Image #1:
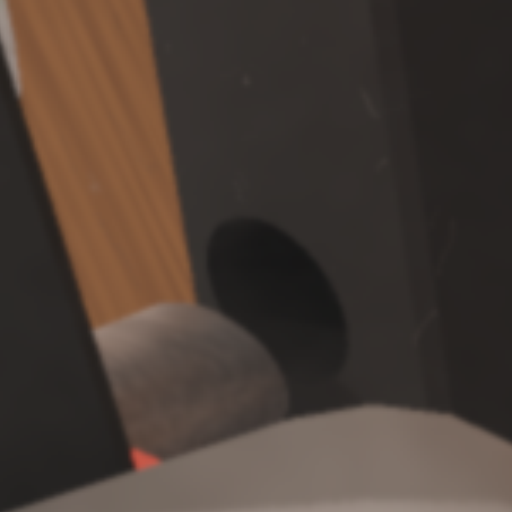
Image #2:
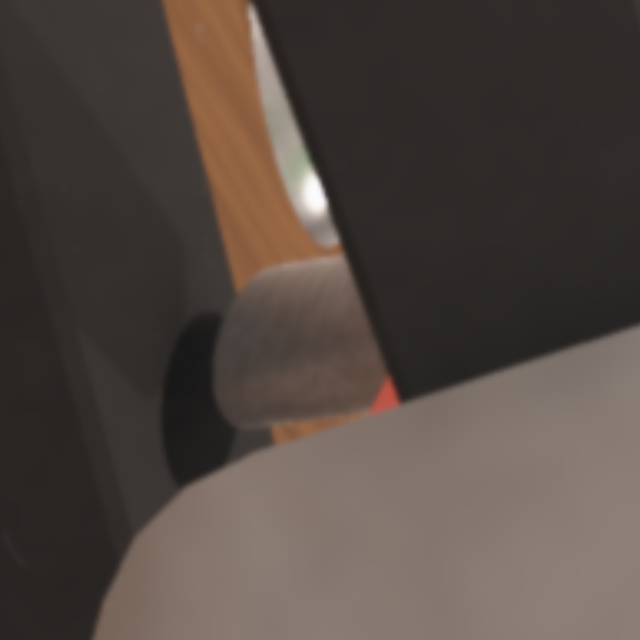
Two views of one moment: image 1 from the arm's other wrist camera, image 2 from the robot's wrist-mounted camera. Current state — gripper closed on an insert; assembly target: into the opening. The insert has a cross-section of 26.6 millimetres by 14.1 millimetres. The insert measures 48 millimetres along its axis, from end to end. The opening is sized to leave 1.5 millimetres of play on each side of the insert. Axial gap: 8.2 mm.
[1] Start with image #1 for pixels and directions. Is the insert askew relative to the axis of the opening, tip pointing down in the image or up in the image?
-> up
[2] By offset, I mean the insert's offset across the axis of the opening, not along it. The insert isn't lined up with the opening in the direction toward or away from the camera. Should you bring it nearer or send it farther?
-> Nearer
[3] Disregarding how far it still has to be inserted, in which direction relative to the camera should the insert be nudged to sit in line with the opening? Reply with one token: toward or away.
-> toward
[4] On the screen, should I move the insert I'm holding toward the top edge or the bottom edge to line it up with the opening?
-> top
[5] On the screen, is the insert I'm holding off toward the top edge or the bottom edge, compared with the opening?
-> bottom
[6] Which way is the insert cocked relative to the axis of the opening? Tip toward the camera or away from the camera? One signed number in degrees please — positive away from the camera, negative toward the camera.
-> 7
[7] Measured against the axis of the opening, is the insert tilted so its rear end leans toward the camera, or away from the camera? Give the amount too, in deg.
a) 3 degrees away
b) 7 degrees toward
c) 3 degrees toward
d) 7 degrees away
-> b
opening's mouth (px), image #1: (272, 298)
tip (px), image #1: (207, 367)
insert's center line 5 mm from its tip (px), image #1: (166, 384)
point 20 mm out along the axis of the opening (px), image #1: (90, 348)
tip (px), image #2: (265, 344)
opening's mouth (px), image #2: (204, 398)
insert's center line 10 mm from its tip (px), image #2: (350, 331)
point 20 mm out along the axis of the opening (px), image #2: (383, 373)
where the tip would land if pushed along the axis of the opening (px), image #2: (192, 354)
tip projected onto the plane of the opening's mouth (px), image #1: (280, 347)
